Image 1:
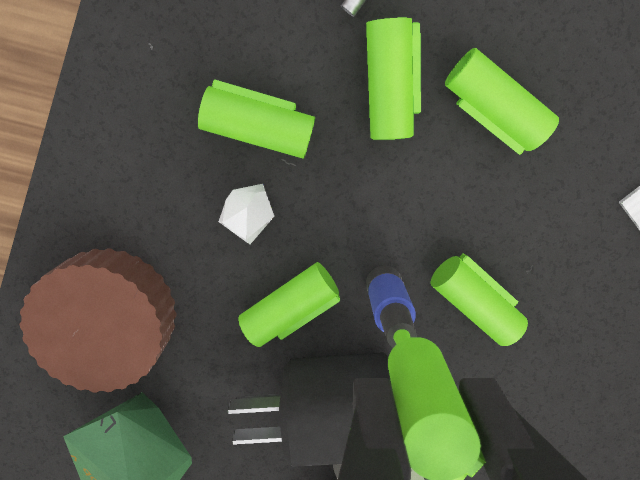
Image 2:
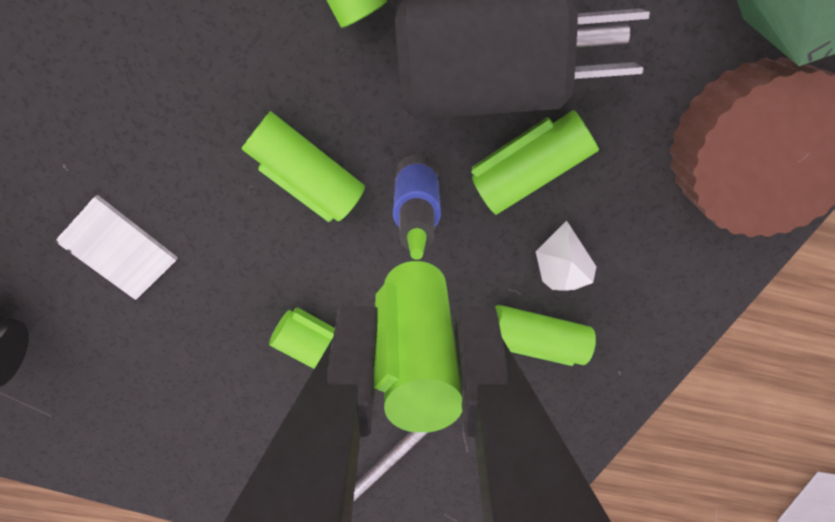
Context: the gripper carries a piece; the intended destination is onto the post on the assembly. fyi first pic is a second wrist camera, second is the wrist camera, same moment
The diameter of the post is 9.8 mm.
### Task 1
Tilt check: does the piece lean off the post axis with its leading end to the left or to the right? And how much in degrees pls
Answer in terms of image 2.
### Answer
3° left
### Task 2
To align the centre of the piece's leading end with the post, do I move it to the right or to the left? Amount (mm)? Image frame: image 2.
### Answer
0 mm
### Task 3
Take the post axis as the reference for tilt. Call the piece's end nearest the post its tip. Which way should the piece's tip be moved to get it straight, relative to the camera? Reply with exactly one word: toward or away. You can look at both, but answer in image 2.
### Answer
away
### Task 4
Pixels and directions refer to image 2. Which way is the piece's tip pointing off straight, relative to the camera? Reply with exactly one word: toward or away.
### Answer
toward
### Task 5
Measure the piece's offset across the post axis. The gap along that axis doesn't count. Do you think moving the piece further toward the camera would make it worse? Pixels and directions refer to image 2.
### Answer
No
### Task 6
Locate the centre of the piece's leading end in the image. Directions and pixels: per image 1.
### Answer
[415, 362]
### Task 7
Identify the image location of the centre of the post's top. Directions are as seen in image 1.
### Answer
[406, 352]
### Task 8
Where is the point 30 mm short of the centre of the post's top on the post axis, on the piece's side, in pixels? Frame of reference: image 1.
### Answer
[429, 421]
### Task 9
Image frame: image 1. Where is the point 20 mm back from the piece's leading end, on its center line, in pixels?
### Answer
[428, 403]
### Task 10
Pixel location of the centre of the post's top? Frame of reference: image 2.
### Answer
[416, 254]
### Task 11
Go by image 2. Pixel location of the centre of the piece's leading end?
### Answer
[415, 285]
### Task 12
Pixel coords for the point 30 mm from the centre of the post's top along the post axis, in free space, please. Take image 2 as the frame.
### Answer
[416, 329]
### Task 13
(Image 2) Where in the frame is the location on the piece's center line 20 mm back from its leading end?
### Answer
[419, 346]
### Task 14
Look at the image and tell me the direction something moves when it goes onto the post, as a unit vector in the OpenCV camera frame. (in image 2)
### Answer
[0.00, -0.50, 0.87]
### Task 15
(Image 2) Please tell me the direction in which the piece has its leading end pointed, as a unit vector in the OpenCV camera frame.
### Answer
[-0.05, -0.57, 0.82]
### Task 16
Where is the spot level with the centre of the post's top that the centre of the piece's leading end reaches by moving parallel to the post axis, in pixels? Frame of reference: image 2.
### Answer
[415, 263]
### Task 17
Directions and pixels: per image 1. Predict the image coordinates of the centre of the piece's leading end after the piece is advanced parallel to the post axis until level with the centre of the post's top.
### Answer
[408, 343]
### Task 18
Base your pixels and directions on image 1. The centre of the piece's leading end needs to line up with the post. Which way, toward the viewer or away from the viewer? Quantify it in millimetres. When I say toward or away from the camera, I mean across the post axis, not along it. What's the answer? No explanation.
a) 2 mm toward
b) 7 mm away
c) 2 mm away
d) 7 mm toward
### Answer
c
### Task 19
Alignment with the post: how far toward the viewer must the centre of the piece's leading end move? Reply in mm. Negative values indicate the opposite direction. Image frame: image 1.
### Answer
-2
